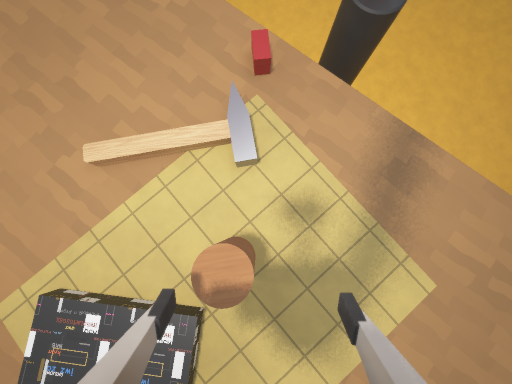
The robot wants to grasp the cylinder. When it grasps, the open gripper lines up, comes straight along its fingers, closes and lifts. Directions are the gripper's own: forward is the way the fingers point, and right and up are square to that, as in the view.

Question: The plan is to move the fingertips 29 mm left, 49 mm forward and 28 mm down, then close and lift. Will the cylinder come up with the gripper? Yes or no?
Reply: Yes

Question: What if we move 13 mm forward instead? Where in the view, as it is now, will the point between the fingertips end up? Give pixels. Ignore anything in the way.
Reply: (257, 285)

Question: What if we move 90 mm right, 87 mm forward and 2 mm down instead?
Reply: (347, 240)
